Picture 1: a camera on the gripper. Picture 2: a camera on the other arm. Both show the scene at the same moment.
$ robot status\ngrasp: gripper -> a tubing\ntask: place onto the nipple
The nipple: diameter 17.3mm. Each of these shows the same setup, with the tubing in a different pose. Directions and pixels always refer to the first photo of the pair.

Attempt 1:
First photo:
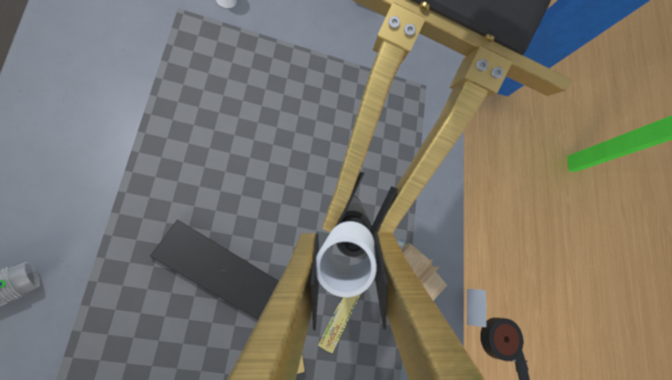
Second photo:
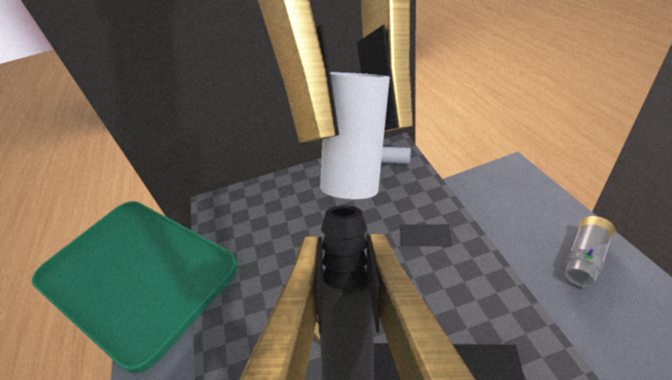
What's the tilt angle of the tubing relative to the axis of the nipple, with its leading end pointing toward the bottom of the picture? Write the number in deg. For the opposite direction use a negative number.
2

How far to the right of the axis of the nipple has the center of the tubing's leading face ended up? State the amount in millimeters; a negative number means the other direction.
-1.9
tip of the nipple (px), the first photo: (354, 242)

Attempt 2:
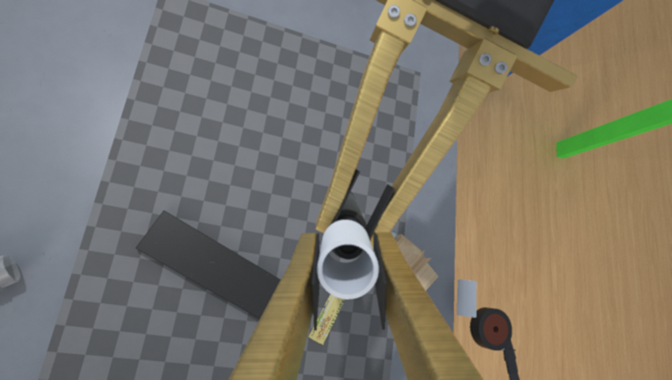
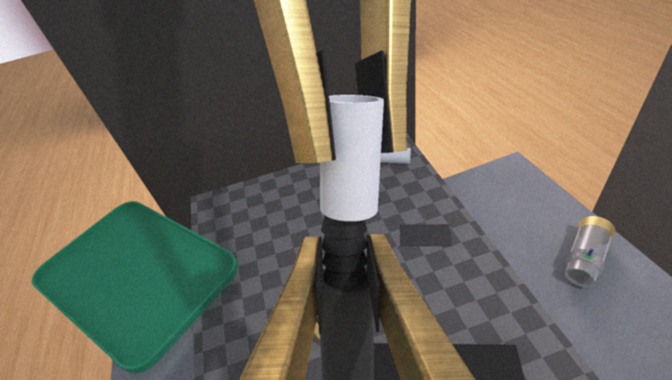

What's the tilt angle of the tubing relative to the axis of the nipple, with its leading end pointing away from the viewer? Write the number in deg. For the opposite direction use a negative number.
3

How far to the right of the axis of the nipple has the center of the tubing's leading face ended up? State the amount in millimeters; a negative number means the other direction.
-1.2
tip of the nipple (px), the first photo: (348, 245)

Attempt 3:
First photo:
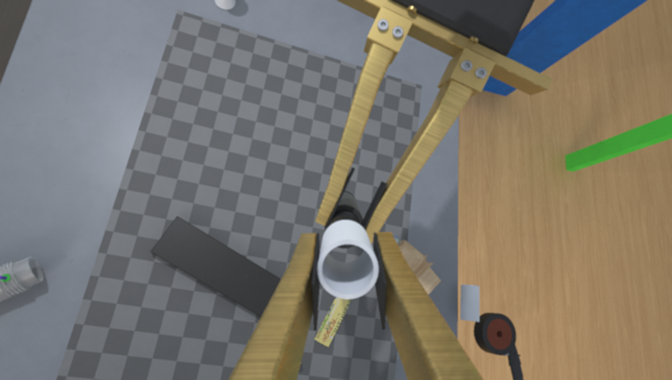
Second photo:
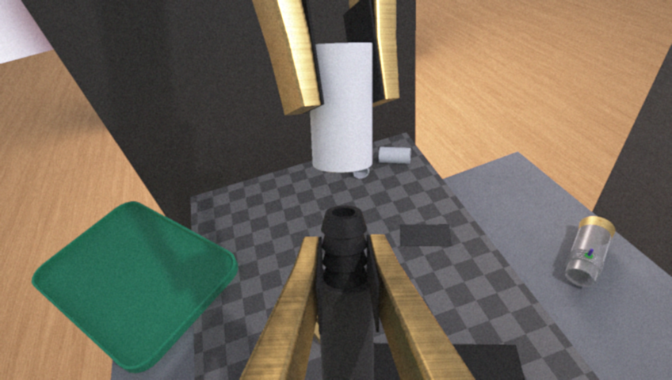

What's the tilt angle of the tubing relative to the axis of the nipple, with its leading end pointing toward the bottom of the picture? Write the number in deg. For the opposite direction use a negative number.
0

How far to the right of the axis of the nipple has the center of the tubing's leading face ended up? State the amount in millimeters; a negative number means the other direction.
0.0
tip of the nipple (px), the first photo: (344, 234)
